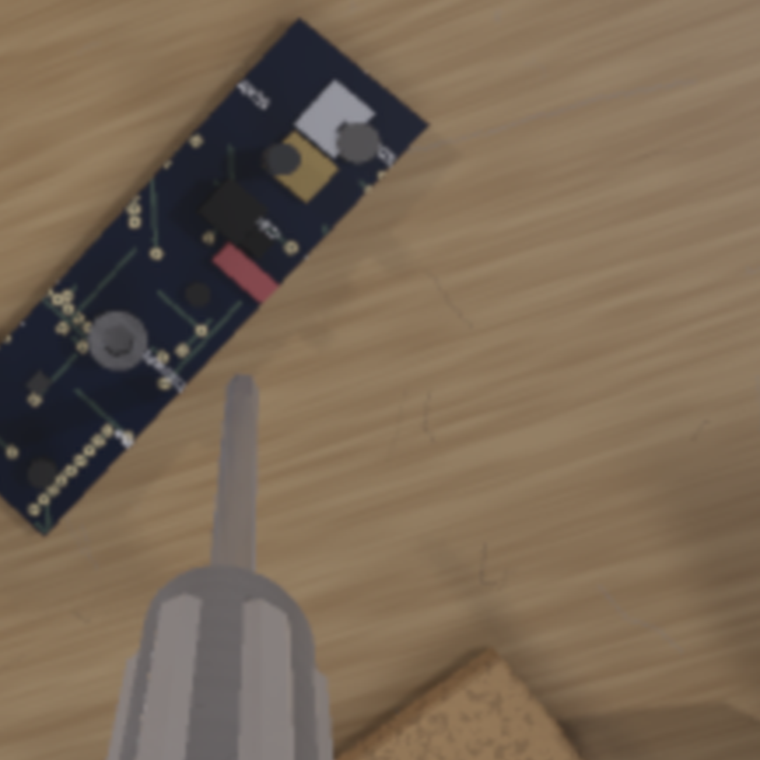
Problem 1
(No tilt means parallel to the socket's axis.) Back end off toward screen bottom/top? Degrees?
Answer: Toward screen bottom, 9°

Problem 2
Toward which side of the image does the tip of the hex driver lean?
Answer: Right

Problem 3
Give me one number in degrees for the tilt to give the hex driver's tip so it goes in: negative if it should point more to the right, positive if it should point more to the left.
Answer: +7°

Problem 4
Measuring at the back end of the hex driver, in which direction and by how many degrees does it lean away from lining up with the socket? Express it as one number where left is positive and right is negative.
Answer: +7°

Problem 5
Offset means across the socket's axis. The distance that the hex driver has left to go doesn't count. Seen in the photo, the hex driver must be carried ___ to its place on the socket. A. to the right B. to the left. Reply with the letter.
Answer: B

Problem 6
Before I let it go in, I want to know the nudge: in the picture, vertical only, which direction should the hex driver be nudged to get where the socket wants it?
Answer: Up
